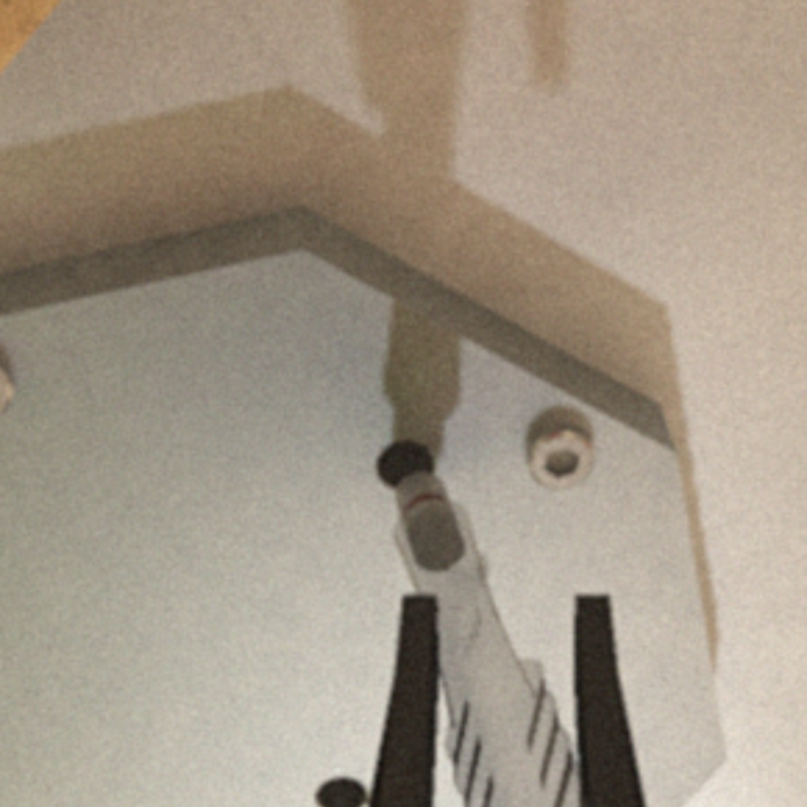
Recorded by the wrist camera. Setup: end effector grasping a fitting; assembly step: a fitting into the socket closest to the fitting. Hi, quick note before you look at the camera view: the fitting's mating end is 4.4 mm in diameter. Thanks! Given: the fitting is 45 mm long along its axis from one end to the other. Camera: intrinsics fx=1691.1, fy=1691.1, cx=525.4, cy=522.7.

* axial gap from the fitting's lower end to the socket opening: 2.1 mm
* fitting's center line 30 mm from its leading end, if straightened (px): (439, 722)
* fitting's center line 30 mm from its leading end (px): (500, 729)

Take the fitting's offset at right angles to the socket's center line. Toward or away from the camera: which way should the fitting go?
Toward the camera

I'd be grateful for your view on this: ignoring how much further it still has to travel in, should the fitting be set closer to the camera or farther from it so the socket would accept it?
closer
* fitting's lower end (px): (418, 490)
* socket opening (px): (406, 466)
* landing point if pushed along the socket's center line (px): (417, 476)

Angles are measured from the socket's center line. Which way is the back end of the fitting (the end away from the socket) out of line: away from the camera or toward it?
Away from the camera

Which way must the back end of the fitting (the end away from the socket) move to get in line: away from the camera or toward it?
Toward it
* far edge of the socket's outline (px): (408, 490)
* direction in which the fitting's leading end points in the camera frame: [-0.24, -0.59, 0.77]
